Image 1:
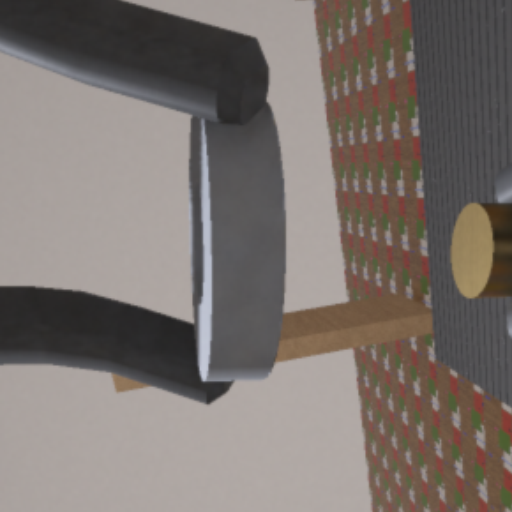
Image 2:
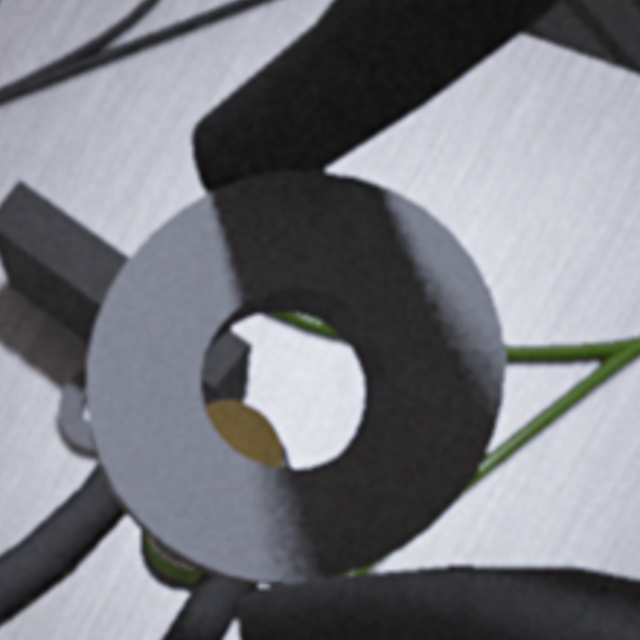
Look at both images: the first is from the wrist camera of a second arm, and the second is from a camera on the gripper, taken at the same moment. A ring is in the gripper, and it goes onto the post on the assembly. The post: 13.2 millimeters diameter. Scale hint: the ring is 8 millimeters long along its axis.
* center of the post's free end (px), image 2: [226, 454]
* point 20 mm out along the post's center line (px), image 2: [240, 422]
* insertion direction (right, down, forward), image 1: [0.96, -0.08, 0.26]
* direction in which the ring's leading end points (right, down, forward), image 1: [0.97, -0.04, 0.26]
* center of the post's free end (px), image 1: [470, 251]
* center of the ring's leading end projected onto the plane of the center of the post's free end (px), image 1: [463, 242]

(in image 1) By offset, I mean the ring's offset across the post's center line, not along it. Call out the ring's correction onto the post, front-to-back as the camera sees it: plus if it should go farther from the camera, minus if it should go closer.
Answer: -2.4 mm
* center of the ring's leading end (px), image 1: [260, 245]
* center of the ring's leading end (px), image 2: [277, 396]

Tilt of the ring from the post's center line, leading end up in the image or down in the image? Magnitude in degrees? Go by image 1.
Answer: down, 1.9°

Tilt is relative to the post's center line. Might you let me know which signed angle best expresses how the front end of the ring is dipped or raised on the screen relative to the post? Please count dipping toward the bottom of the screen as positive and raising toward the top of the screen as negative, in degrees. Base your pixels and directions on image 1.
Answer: +1.9°
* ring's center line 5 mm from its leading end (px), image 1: [223, 244]
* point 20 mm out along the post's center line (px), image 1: [335, 253]

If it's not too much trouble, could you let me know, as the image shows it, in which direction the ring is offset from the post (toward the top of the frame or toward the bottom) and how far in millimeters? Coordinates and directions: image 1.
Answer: Toward the top of the frame, 1.2 mm

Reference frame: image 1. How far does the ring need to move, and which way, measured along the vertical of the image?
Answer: 1.2 mm toward the bottom
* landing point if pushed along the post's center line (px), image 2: [248, 449]

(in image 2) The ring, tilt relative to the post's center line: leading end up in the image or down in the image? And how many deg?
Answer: up, 1.2°

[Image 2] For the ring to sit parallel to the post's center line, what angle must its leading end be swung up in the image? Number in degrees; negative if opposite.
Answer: -1.2

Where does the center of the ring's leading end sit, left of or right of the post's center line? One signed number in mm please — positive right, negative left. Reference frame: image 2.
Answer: 2.6

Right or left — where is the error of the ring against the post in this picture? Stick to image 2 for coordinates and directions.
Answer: Right
